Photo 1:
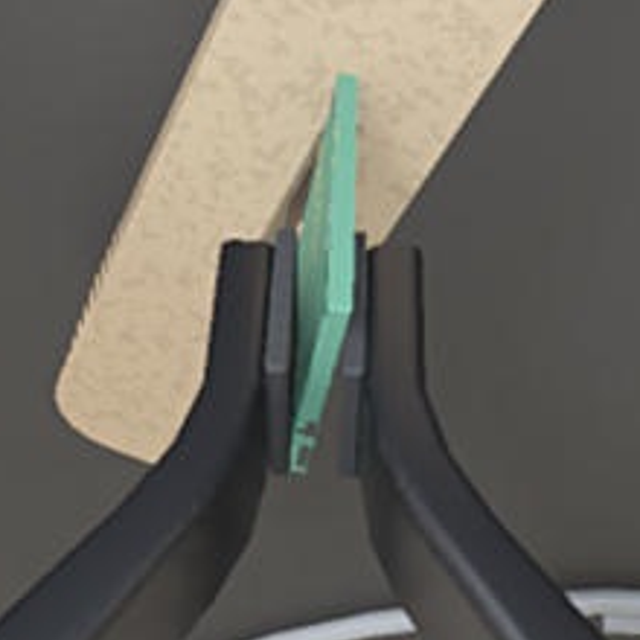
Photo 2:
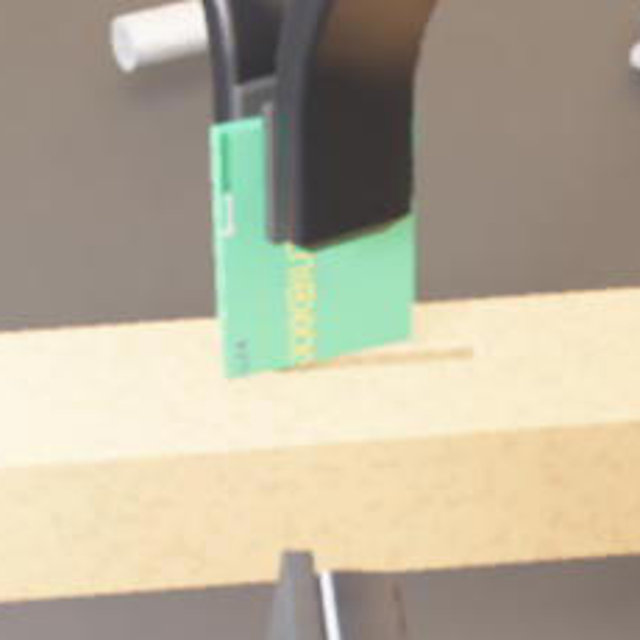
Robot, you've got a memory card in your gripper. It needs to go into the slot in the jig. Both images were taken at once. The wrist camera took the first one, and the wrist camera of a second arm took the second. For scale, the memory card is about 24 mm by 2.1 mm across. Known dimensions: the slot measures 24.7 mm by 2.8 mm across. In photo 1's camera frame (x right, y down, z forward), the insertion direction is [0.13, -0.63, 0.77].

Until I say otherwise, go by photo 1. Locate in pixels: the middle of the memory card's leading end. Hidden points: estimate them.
(326,160)

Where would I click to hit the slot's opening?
(301,200)

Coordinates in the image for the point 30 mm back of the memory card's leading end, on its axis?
(315,379)

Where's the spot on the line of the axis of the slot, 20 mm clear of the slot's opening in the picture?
(270,335)

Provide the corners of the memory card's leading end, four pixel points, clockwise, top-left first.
(337,70), (358,74), (317,240), (298,237)

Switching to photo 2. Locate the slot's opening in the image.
(375,356)

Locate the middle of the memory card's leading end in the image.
(317,357)

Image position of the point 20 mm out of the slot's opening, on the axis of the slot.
(386,213)

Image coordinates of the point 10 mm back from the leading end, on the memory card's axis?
(316,284)

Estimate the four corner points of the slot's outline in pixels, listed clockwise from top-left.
(271,357), (473,342), (478,355), (275,370)

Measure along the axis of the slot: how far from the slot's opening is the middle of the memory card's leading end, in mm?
0 mm

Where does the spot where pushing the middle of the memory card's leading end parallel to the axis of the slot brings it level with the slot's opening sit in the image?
(316,360)

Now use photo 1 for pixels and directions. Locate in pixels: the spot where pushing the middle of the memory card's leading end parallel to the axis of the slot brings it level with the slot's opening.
(327,158)

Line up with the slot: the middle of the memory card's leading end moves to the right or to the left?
Left

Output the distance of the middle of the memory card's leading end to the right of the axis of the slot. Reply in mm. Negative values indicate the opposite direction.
2

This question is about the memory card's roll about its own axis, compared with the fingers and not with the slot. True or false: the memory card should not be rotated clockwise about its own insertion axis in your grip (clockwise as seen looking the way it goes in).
True

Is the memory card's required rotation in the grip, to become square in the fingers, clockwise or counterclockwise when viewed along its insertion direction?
Counterclockwise

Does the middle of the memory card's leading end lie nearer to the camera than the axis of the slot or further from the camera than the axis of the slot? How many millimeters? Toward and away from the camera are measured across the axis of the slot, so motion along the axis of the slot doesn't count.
Nearer, 7 mm

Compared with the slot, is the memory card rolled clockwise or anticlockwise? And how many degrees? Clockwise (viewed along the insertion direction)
Anticlockwise, 13°

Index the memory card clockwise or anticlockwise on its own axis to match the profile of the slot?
Clockwise

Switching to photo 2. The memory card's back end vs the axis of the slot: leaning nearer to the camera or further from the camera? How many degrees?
Further, 5°

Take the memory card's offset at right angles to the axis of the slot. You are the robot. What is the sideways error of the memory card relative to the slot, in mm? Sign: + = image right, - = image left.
-7 mm

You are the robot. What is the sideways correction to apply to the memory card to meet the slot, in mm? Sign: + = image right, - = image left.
+7 mm

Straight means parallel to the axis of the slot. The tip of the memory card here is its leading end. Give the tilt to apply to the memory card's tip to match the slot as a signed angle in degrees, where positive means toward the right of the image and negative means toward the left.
-3°
